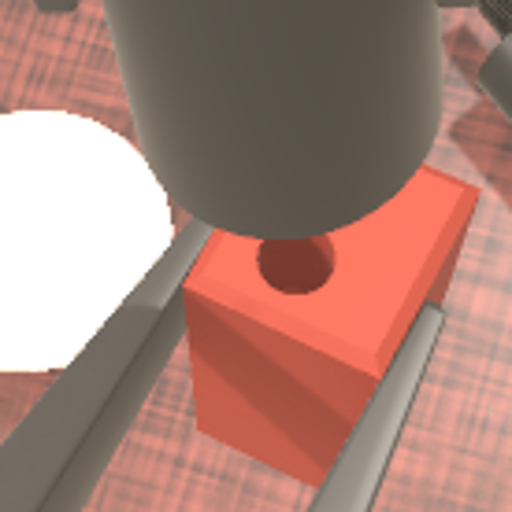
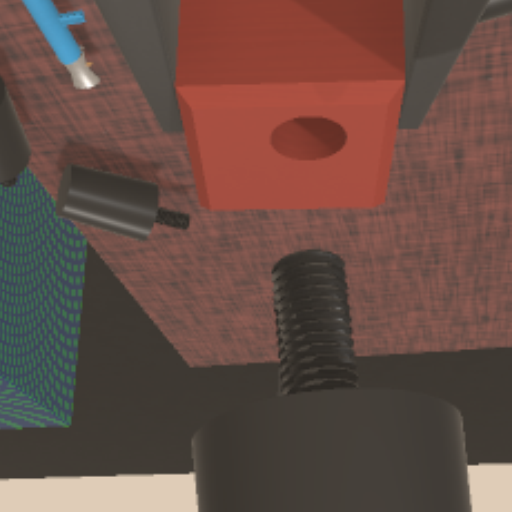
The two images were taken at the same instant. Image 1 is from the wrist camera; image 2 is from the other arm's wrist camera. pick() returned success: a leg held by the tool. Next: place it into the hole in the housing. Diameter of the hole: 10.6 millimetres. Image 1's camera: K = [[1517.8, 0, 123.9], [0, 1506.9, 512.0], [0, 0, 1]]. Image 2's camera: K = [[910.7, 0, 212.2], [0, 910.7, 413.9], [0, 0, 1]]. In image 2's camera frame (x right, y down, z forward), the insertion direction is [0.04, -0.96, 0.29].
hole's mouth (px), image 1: (296, 258)
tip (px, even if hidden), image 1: (301, 195)
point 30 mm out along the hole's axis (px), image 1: (305, 155)
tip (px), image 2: (307, 266)
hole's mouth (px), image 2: (308, 139)
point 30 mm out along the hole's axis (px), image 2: (307, 340)
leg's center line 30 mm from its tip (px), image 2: (329, 484)
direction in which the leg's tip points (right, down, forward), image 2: [-0.05, -0.94, 0.34]
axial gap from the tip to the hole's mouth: 19 mm
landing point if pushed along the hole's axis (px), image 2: (308, 139)
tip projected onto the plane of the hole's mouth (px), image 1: (296, 258)

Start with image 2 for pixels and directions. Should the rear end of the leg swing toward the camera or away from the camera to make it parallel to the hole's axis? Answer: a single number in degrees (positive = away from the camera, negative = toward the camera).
3

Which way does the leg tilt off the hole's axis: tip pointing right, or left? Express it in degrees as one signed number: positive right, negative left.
-5

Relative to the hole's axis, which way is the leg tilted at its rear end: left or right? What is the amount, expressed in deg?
right, 5°
